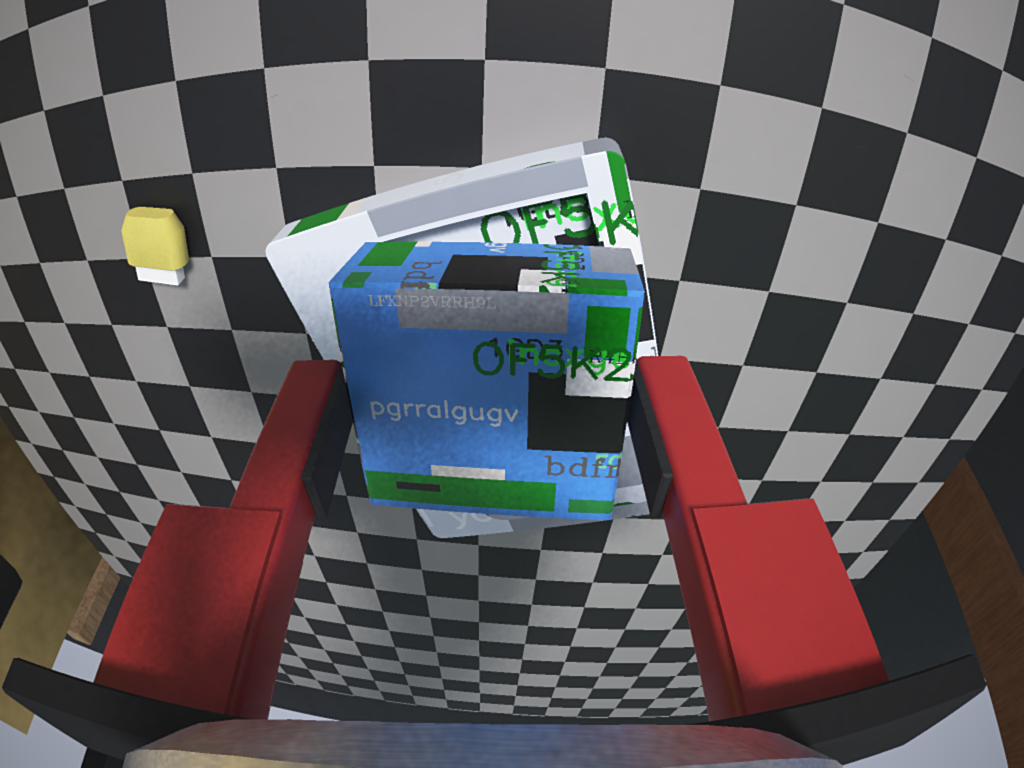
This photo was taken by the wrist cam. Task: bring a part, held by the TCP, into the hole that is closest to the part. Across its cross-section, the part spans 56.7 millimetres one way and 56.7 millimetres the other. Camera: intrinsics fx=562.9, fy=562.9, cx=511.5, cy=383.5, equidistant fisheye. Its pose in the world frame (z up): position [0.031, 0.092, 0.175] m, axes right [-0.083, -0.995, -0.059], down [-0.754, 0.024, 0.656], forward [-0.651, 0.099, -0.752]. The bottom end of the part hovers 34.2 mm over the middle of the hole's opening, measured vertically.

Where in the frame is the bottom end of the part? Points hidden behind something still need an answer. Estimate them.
(496, 357)
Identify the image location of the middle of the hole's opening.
(505, 310)
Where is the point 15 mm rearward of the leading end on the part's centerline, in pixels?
(489, 393)
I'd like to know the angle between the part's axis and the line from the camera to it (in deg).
31
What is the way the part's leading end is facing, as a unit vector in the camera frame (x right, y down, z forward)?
[0.08, -0.55, 0.83]
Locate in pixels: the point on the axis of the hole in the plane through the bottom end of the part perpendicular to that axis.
(495, 388)
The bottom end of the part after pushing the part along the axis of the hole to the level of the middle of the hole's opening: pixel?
(506, 282)
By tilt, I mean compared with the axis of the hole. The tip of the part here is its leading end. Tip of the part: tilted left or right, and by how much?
Right by 2°
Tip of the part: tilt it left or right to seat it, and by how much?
Left by 2°
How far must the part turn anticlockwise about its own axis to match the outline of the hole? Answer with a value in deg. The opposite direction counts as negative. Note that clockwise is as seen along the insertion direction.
15
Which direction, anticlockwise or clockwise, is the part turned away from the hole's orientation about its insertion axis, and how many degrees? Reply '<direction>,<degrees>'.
clockwise,15
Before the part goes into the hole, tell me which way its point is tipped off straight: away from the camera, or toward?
Away
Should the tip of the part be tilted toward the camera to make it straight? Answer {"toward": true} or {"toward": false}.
{"toward": true}
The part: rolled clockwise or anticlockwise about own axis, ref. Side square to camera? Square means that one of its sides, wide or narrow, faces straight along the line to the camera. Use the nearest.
Anticlockwise
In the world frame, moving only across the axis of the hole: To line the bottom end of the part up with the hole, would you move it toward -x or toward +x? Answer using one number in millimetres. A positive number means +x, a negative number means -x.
-10
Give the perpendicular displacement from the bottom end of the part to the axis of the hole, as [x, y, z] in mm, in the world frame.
[-9.7, 1.3, 0.0]
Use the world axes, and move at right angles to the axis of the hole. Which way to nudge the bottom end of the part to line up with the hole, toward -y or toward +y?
+y
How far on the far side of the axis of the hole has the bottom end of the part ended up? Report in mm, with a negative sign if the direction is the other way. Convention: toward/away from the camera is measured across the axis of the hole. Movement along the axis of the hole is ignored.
-10
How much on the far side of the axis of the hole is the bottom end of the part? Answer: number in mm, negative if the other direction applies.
-10
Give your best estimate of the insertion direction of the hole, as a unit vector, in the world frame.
[0.00, 0.00, -1.00]
